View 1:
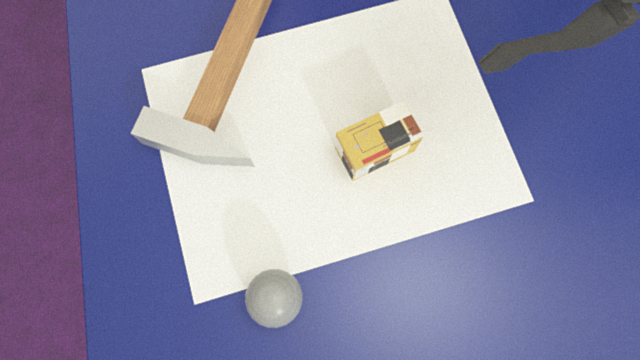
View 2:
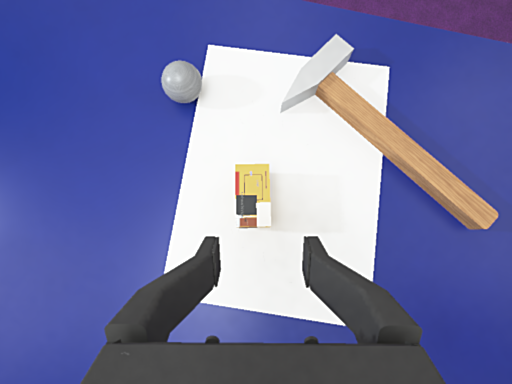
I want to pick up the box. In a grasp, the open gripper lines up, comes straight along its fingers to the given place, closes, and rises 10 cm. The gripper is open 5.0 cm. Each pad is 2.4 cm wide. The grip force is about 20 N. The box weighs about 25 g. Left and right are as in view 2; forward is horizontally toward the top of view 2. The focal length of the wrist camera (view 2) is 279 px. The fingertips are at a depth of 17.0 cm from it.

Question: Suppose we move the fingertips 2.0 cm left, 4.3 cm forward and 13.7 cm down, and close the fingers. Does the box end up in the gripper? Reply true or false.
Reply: false

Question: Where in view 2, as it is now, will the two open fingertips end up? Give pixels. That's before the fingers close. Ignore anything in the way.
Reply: (221, 207) and (265, 206)

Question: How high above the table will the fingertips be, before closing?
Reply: 1.6 cm
